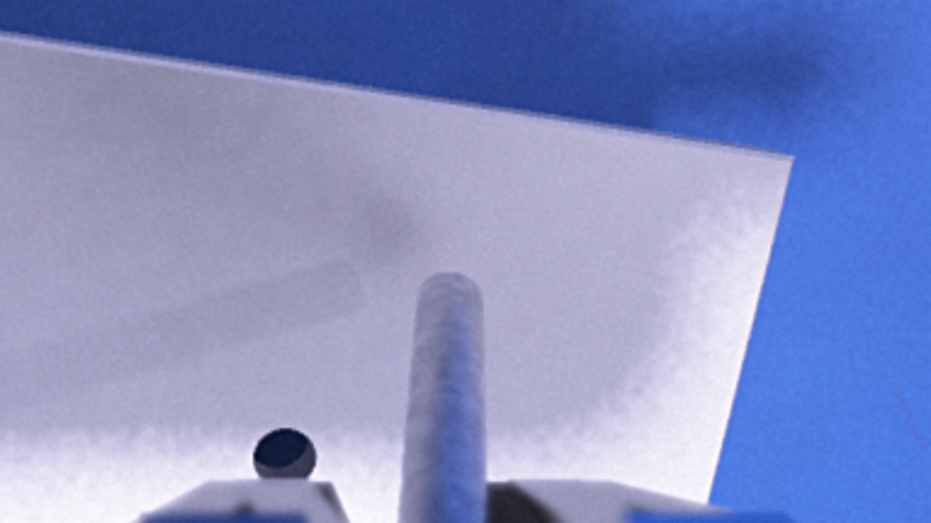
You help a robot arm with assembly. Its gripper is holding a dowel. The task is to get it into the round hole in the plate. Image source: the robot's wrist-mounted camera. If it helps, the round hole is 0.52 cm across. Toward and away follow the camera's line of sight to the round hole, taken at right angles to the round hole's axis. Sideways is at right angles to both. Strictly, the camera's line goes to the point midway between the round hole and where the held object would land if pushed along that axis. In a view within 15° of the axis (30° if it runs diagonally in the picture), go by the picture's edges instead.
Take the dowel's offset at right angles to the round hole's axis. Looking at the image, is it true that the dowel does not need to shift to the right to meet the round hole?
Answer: Yes
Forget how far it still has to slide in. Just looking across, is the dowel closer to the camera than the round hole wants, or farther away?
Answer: closer
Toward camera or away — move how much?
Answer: 8 mm away from the camera.
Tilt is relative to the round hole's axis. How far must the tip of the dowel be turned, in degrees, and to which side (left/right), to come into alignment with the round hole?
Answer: 19 degrees, left
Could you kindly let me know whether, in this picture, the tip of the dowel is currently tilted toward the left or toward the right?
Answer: The tip is tilted toward the right.
